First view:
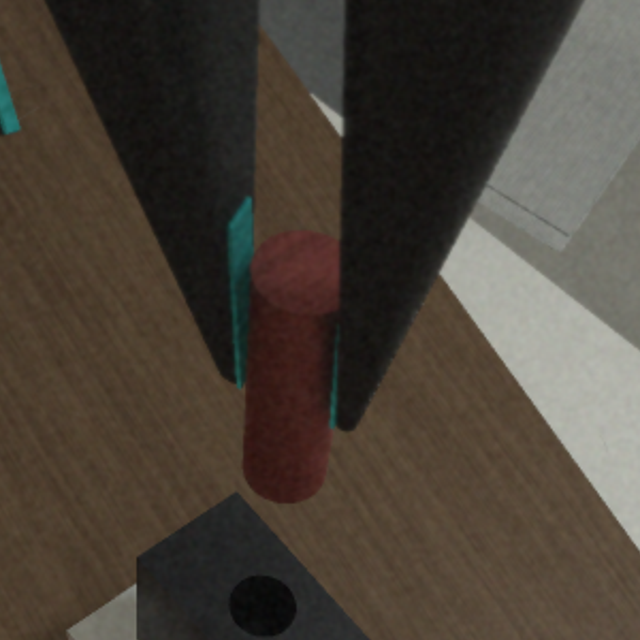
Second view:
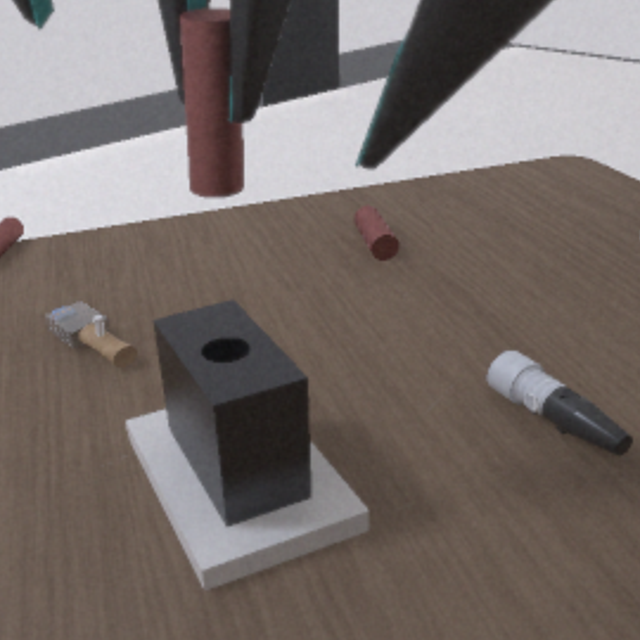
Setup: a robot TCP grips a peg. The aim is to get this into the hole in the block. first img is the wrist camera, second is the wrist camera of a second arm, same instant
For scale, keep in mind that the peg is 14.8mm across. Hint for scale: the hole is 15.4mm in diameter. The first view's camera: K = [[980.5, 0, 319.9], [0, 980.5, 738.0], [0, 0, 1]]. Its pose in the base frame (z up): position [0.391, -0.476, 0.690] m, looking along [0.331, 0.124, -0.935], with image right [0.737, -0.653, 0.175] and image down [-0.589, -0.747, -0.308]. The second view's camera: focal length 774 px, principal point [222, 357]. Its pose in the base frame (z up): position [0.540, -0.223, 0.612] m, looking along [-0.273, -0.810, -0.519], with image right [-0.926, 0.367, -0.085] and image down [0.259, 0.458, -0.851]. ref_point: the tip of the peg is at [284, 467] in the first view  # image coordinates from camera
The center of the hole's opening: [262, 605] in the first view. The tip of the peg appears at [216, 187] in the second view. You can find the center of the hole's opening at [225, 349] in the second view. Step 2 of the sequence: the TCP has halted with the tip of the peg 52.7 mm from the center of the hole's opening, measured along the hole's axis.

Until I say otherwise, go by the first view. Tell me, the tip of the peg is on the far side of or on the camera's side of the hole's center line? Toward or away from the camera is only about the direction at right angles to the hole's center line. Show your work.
The first view: bottom at [284, 467], hole at [262, 605]
The second view: bottom at [216, 187], hole at [225, 349]
Let g be the gap along the axis, d the offset away from the first view's camera, and s the offset to the right in the first view
s ≈ -2.8 mm
In the first view it looks 24.3 mm out along the axis: 0.45 g + 0.89 d + 0.01 s = 24.3
In the second view it looks 44.2 mm out along the axis: 0.86 g - 0.42 d + 0.29 s = 44.2
Solving: g = 52.7 mm, d = 0.7 mm
So: far side
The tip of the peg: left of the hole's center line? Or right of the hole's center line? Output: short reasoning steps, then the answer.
Bottom at [284, 467], hole at [262, 605]
Gap along the axis ≈ 52.7 mm
Pushed straight in, it lands at [251, 599]
Its miss has a component of 12.2 px left
Scale that way ≈ 4.44 px/mm
Offset = 12.2 / 4.44 = 2.7 mm
So: left
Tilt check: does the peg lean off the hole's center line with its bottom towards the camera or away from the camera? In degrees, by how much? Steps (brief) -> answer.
If it were straight, the peg would be seen about 34° from end-on
It's seen about 36° from end-on
Its back end leans 36 - 34 = 2° away from the camera, so its bottom points towards the camera
So: towards, 2°
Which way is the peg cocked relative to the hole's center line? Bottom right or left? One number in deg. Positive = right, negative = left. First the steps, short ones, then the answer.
Bottom at [284, 467]
30 mm back along its center line: [297, 345]
If it were straight, that would be at [313, 352]
The difference has a component of 16.7 px left
At about 6.83 px/mm, that's 16.7 / 6.83 = 2.4 mm
Its back end leans asin(2.4 / 30) = 5° that way, so its bottom points right
So: 5
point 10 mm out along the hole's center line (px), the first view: [268, 585]
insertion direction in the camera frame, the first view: [-0.17, 0.31, 0.94]
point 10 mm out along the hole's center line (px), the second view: [223, 321]
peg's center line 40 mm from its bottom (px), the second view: [211, 30]
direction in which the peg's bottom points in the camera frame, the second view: [0.03, 0.82, 0.57]
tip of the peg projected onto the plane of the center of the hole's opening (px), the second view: [231, 352]
